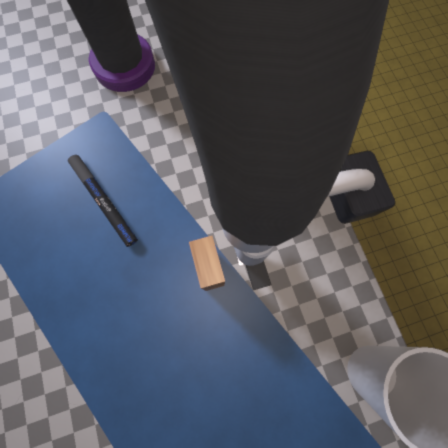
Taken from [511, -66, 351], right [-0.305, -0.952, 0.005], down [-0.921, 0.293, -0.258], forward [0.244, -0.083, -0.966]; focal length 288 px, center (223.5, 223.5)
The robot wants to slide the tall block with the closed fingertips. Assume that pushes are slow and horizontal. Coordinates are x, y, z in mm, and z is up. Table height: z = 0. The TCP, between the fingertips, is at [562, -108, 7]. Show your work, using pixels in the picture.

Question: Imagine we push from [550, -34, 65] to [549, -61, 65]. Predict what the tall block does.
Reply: Center of mass: [208, 266]
Path: [179, 272] to [205, 264]
The push is 65 mm up, and the edge of the base is 11 mm past the center of mass.
Tipping takes table friction over about 0.2, and most tables have more.
Answer: It starts to tip over.
